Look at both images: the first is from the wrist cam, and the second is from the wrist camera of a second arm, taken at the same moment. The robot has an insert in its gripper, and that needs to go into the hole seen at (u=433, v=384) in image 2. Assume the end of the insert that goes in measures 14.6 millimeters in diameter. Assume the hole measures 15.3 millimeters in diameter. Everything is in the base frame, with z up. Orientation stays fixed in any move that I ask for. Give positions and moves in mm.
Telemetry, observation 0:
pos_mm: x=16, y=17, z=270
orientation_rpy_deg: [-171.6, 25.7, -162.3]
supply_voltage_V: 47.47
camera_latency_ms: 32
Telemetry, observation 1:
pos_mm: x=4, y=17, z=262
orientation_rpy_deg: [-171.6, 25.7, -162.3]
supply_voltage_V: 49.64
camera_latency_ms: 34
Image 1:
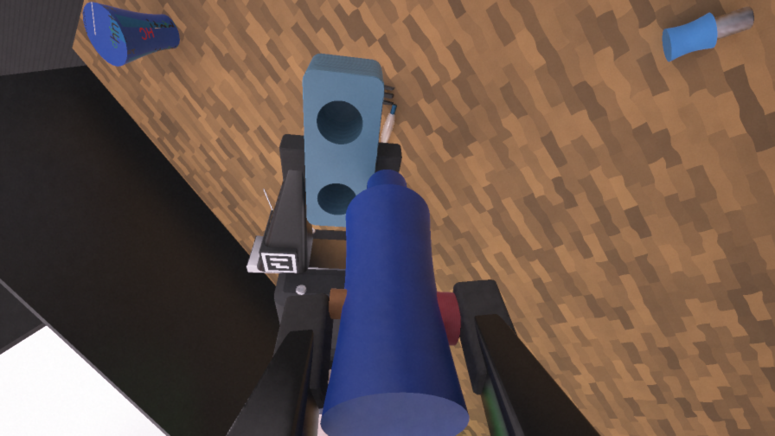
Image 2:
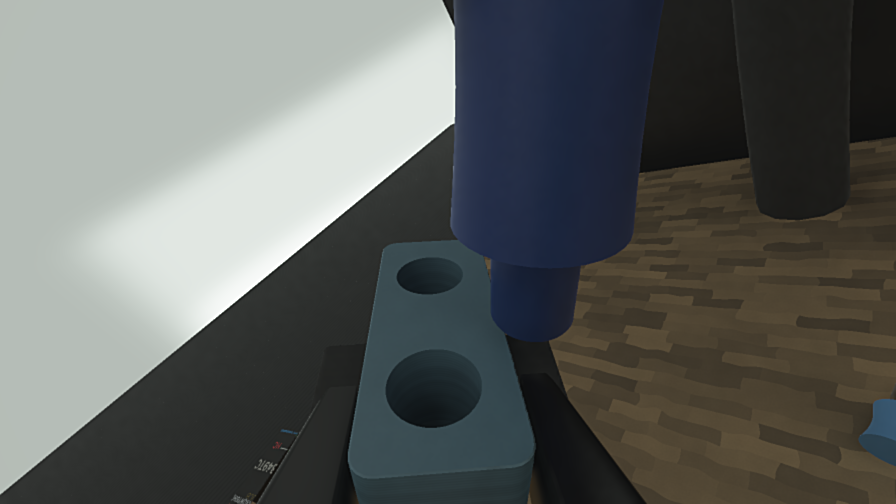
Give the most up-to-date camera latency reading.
34 ms

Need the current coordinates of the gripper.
x=4, y=17, z=262

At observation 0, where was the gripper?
x=16, y=17, z=270
